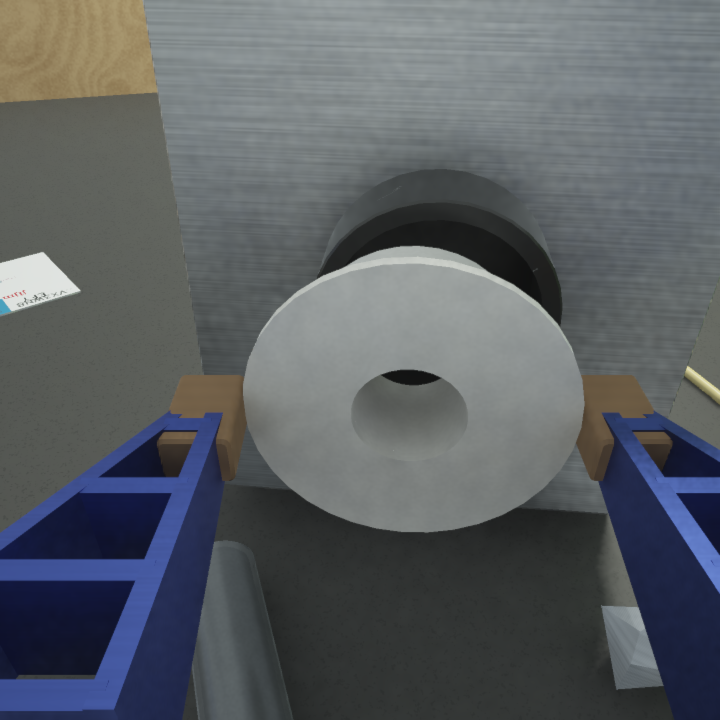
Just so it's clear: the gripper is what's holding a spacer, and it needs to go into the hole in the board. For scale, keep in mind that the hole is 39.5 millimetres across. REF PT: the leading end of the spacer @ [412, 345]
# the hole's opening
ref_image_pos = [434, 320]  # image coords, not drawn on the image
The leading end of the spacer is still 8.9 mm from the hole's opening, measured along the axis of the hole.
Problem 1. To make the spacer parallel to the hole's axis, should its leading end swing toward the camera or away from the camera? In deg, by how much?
toward, 1°

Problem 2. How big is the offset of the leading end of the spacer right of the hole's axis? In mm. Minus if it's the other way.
-3.8

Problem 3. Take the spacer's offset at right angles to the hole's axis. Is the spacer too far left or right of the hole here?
left
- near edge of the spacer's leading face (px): [414, 246]
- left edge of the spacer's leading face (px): [307, 342]
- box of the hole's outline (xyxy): [330, 220, 542, 403]
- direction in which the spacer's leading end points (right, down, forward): [0.10, -0.56, 0.82]
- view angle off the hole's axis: 31°
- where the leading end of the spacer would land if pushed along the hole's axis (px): [413, 319]
